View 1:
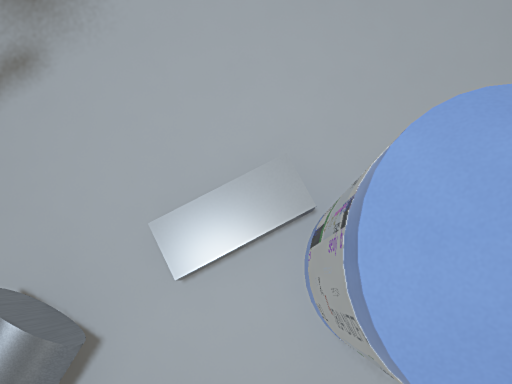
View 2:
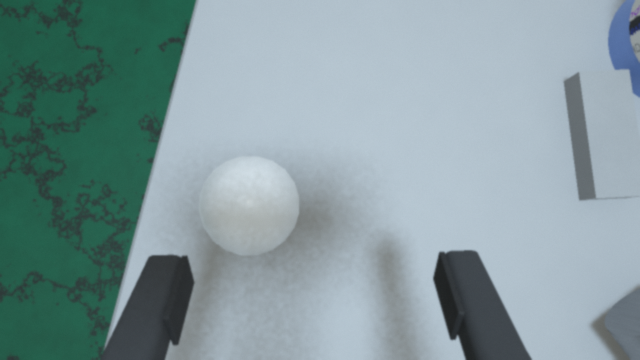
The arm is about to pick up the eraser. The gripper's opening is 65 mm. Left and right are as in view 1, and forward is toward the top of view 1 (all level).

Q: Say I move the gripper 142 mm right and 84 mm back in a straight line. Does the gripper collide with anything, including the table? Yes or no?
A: Yes
